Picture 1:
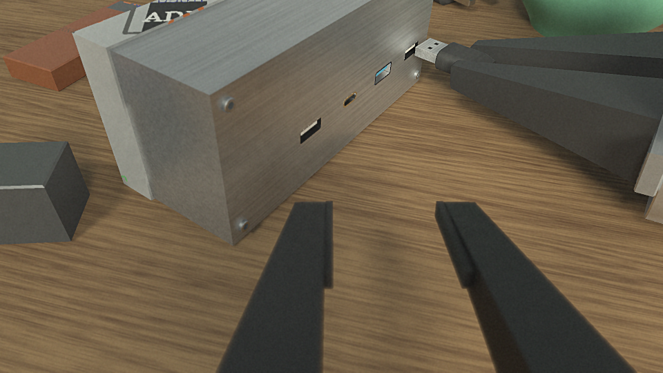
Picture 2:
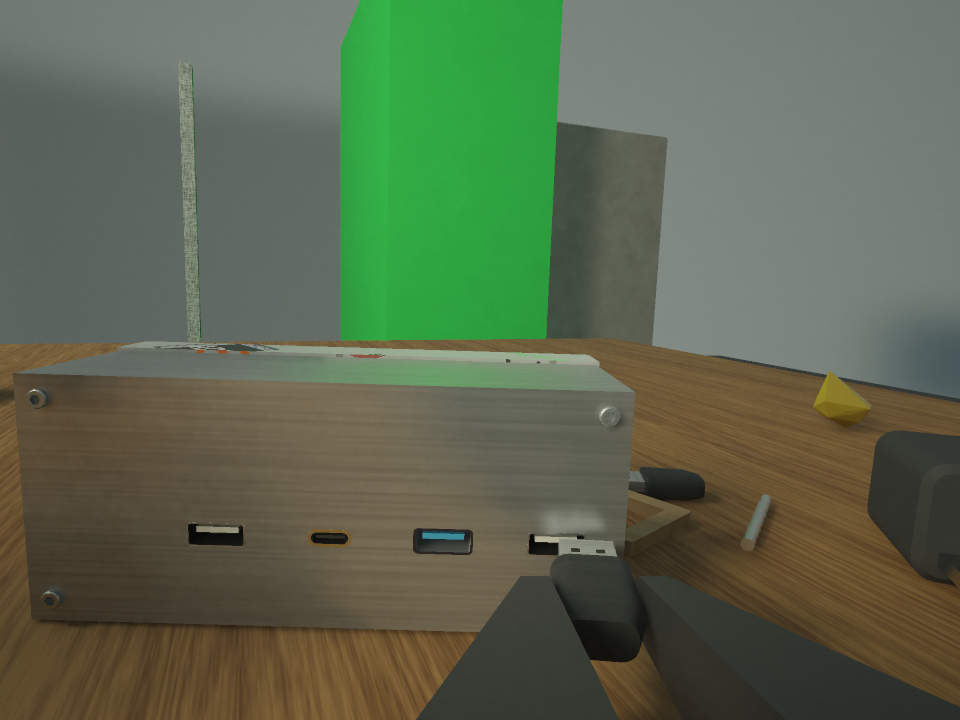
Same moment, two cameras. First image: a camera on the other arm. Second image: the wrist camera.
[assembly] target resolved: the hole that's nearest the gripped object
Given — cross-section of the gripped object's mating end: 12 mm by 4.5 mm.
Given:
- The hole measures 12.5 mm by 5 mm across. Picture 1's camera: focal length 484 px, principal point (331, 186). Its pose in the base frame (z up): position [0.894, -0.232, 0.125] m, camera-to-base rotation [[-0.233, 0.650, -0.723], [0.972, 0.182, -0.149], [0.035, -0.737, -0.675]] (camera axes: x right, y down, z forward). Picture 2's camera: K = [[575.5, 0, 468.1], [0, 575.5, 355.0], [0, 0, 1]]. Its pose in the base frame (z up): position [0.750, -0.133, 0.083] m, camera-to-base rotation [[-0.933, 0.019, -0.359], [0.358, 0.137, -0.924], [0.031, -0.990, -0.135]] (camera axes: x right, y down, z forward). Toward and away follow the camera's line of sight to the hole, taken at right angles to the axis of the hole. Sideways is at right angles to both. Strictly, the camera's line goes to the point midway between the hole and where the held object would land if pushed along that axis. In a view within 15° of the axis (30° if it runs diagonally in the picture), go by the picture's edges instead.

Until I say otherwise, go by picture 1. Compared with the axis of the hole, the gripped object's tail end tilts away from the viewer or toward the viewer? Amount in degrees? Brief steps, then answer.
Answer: Tip at (422, 46)
10 mm back along its center line: (440, 53)
If it were straight, that would be at (441, 52)
The difference has a component of 0.8 px toward the viewer
At about 0.67 px/mm, that's 0.8 / 0.67 = 1.2 mm
Its tail end leans asin(1.2 / 10) = 7° that way, so its tip points away from the viewer
Answer: toward, 7°
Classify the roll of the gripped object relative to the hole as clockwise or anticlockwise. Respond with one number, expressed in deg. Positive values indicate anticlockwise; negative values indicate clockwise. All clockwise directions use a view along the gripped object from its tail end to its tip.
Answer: +2
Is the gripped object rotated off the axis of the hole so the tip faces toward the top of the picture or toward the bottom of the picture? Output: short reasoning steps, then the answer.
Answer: Tip at (422, 46)
10 mm back along its center line: (440, 53)
If it were straight, that would be at (441, 52)
The difference has a component of 1.0 px toward the bottom of the picture
At about 2.32 px/mm, that's 1.0 / 2.32 = 0.4 mm
Its tail end leans asin(0.4 / 10) = 2° that way, so its tip points toward the top of the picture
Answer: up
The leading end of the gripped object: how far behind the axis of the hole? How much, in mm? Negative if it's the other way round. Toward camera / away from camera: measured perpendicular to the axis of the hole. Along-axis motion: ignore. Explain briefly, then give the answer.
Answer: Picture 1: tip at (422, 46), hole at (411, 50)
Picture 2: tip at (585, 548), hole at (556, 545)
Let g be the gap along the axis, d the offset away from picture 1's camera, and s the offset downward in picture 1
s ≈ -3.2 mm
In picture 1 it looks 4.1 mm out along the axis: 0.93 g + 0.36 d = 4.1
In picture 2 it looks 6.0 mm across the axis (right is positive): 0.67 d - 0.74 s = 6.0
Solving: g = 2.3 mm, d = 5.4 mm
Answer: +5.4
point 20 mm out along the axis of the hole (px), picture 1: (451, 64)
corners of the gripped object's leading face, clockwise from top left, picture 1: (415, 46), (429, 37), (428, 46), (414, 55)
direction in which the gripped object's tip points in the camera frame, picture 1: [-0.75, -0.46, 0.48]
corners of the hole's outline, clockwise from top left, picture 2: (529, 533), (584, 535), (582, 556), (528, 554)
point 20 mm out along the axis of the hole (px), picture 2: (571, 592)
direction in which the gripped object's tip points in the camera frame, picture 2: [0.12, -0.12, 0.99]
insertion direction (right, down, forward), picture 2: [0.00, -0.13, 0.99]
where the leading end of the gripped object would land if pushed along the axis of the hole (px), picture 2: (583, 544)
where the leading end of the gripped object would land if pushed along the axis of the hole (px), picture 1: (417, 45)
